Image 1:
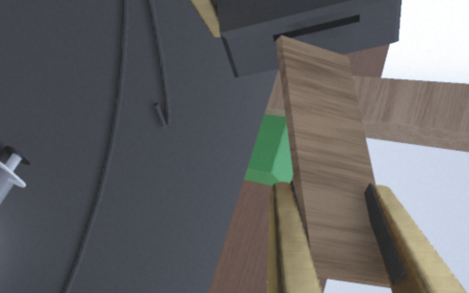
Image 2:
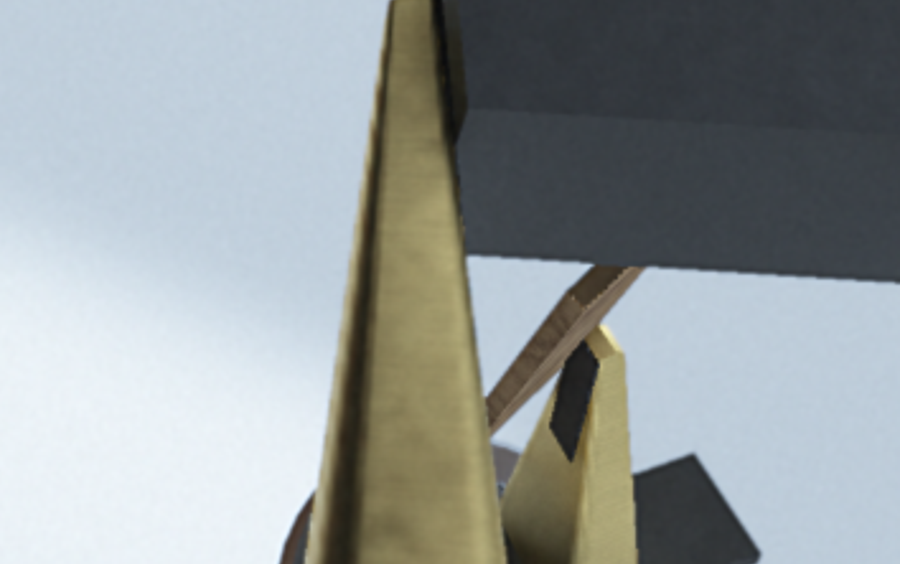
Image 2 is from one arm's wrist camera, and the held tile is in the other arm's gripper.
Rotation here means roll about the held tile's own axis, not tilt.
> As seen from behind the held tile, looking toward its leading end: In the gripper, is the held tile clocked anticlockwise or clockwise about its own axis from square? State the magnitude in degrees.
21.8° clockwise
